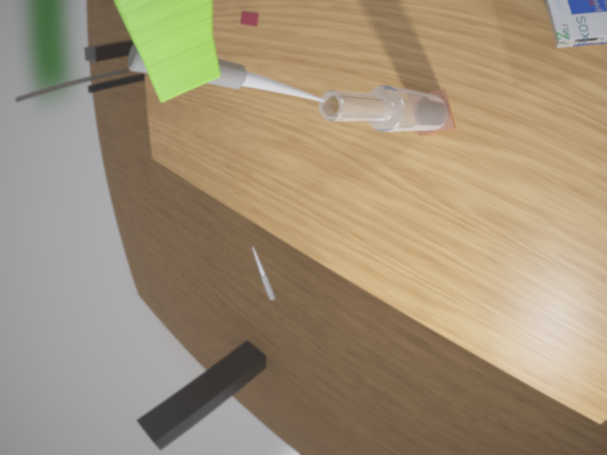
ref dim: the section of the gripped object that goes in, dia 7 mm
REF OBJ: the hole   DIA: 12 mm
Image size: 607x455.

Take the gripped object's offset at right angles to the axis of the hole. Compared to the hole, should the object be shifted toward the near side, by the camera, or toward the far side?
Toward the far side, 2.3 mm.
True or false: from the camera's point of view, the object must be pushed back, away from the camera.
True
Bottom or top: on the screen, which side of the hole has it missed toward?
top
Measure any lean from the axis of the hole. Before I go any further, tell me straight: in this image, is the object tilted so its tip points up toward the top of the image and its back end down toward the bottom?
No
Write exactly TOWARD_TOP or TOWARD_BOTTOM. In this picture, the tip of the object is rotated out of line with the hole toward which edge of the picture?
TOWARD_BOTTOM
